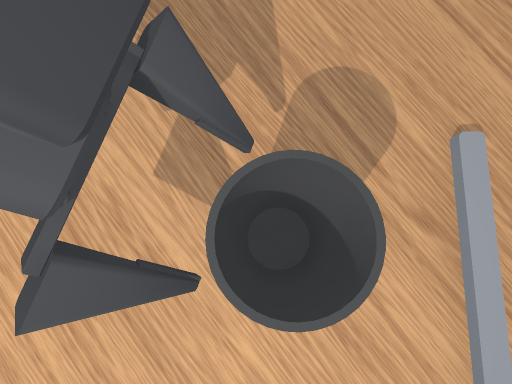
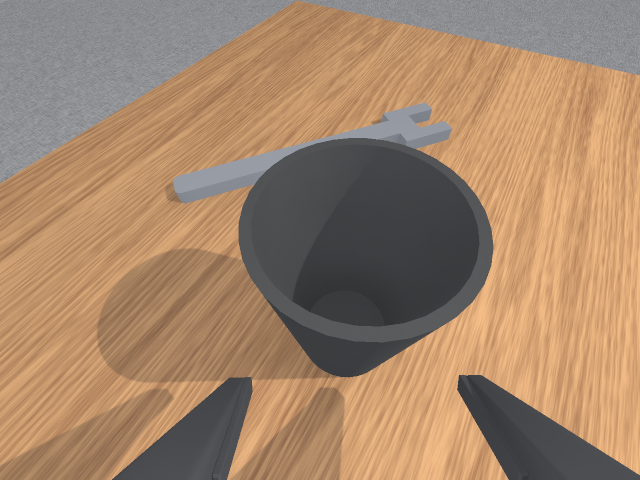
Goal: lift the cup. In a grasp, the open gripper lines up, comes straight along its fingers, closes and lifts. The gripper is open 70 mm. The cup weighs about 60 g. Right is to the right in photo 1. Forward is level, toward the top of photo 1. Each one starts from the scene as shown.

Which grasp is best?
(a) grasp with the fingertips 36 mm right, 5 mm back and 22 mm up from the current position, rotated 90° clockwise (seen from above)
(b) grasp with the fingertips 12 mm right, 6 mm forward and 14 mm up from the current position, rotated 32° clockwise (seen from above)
(a)

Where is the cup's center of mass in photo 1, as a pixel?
[284, 237]

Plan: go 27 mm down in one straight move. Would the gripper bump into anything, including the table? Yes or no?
No
